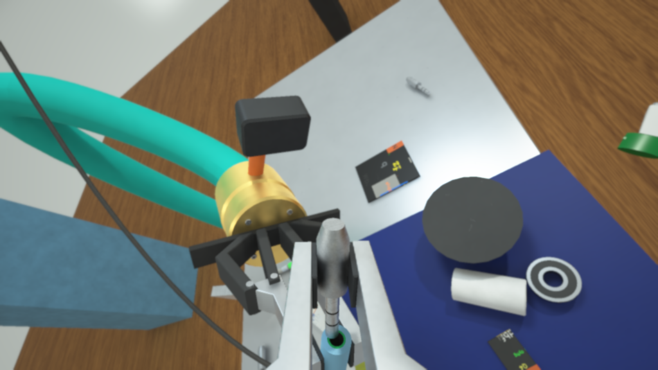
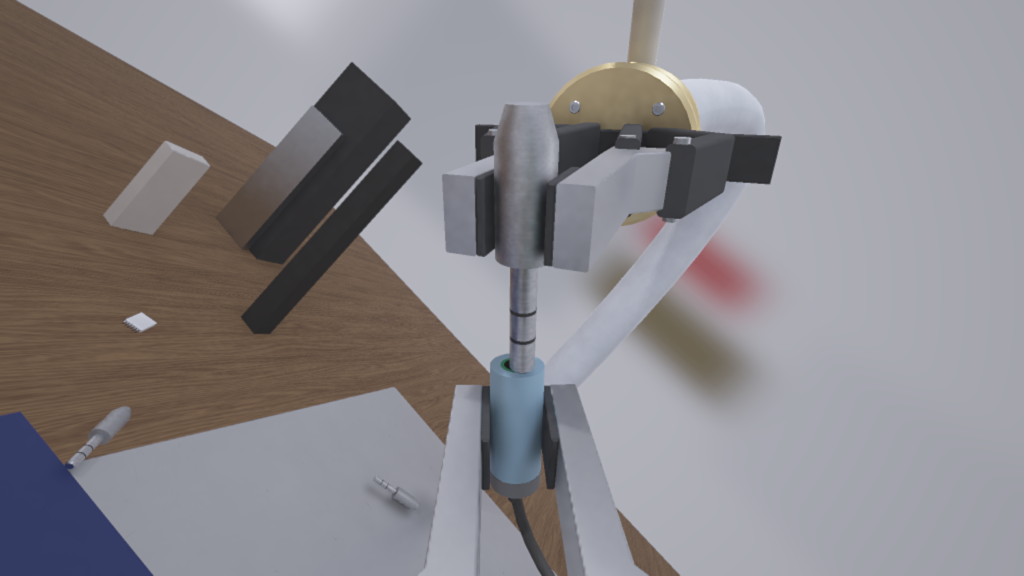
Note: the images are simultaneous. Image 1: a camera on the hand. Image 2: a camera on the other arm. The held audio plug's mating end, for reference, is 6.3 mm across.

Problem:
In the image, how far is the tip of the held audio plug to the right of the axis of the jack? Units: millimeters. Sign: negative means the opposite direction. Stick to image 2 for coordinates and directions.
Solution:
1
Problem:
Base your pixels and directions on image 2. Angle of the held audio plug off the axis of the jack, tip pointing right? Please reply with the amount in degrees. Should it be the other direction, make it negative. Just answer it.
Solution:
0
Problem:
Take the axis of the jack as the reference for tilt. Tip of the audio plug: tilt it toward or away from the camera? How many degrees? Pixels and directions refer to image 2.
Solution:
Toward, 9°
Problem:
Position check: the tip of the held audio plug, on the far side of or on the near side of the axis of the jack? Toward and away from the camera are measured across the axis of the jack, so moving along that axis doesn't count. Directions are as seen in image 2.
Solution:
near side
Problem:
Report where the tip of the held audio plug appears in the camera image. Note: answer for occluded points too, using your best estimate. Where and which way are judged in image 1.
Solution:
(331, 333)
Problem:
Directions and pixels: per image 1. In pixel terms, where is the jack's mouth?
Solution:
(336, 339)
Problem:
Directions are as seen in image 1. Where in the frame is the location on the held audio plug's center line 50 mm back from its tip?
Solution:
(333, 249)
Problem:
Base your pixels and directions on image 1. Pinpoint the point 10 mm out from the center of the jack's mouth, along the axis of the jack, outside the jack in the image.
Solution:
(338, 327)
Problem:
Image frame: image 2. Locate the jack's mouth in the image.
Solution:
(517, 364)
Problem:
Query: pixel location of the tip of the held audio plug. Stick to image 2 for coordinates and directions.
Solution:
(522, 368)
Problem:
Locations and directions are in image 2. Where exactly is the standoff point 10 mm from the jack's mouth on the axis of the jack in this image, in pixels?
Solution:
(517, 328)
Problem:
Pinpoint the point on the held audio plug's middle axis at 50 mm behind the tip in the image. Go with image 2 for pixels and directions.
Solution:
(525, 165)
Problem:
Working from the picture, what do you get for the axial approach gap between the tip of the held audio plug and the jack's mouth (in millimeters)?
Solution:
0 mm
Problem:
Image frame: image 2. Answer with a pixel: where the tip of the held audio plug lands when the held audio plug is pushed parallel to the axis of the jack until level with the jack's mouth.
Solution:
(521, 369)
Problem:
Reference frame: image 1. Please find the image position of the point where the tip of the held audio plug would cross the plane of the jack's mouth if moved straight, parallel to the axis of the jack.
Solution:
(331, 334)
